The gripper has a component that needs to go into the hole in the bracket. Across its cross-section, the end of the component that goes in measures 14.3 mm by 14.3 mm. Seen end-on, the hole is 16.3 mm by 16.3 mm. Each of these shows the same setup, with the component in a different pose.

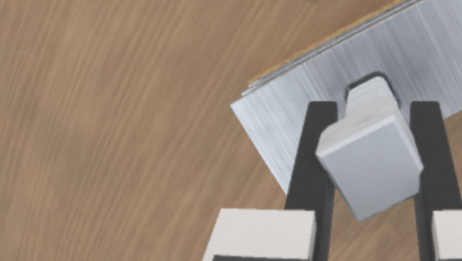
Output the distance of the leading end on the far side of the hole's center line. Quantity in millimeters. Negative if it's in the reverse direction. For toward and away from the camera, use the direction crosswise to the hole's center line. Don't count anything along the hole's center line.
0

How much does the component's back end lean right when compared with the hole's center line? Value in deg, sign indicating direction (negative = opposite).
0

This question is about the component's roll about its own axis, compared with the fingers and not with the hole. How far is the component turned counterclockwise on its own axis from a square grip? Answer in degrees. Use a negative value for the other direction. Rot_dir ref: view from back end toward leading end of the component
28

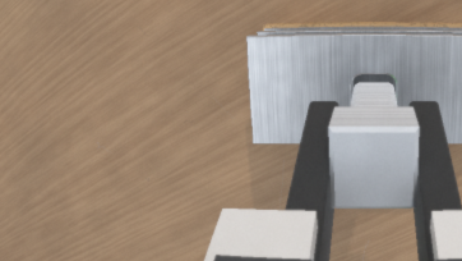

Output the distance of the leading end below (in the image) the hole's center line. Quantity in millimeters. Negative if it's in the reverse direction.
0

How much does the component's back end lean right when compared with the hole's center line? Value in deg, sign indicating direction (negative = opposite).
0

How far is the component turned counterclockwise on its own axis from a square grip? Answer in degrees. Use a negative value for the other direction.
0

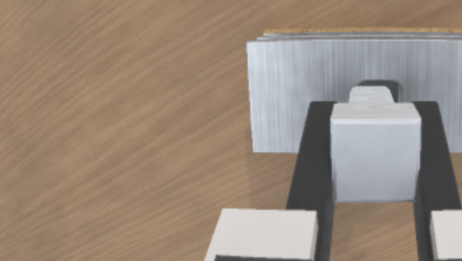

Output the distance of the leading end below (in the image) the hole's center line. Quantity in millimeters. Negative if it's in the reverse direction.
1

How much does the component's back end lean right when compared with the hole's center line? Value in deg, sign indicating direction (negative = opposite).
1

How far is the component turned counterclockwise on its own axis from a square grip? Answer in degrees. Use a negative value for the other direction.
0
